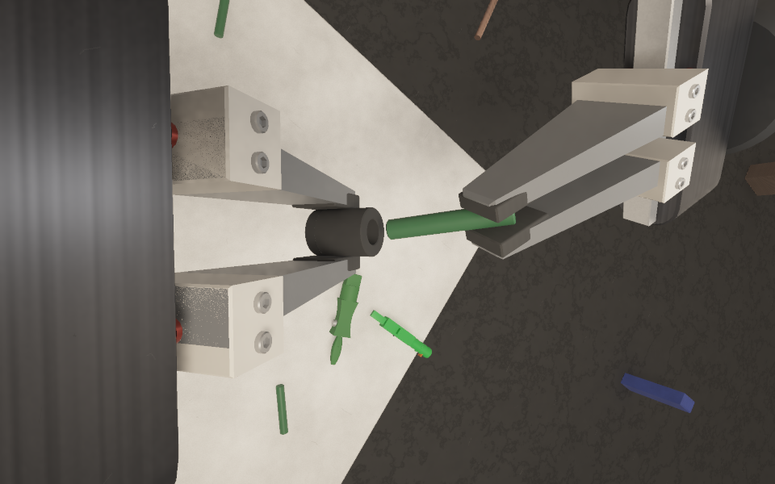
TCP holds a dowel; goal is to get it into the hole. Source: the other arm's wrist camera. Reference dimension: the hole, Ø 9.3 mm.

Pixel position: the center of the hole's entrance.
(373, 232)

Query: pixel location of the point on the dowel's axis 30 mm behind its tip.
(473, 218)

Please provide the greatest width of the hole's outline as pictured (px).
25 px

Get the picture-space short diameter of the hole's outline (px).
12 px

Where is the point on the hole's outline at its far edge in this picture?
(379, 231)

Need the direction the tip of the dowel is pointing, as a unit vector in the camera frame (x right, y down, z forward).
[-0.93, 0.12, 0.35]

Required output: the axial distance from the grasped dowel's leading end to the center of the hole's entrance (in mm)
5.7 mm

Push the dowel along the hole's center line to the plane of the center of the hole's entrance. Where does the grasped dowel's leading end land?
(375, 229)

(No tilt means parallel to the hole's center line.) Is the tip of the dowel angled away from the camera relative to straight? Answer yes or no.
no

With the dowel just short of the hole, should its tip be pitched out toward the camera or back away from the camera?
Back away from the camera

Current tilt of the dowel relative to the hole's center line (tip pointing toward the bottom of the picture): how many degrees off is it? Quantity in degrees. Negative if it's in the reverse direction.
+6.6

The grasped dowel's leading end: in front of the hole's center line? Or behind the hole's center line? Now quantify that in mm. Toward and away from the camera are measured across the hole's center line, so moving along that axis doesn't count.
behind, 1.1 mm
